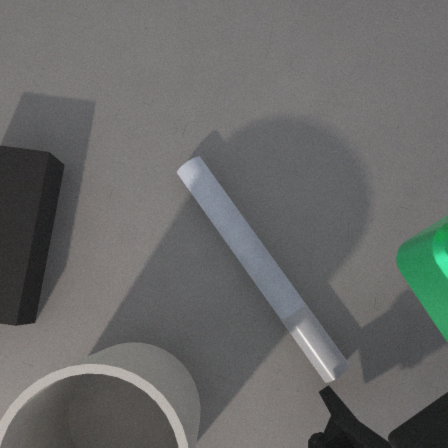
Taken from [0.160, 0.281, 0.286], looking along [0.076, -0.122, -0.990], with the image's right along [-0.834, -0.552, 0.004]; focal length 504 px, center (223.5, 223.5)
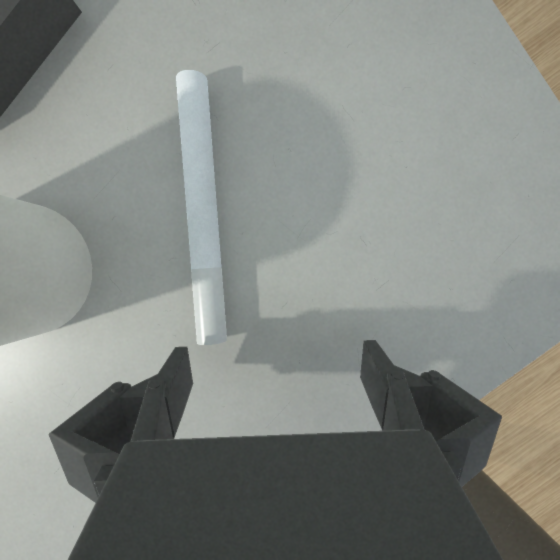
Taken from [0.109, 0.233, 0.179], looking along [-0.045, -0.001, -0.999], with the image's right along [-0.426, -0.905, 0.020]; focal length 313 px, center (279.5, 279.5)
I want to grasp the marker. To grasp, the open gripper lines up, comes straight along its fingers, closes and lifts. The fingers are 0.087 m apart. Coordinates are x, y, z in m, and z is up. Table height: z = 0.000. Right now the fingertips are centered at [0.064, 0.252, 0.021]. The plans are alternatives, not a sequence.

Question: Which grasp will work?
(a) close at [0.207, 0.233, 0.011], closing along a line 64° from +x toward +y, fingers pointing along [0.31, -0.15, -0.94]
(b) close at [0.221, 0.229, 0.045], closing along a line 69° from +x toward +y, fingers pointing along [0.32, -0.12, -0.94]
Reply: (a)
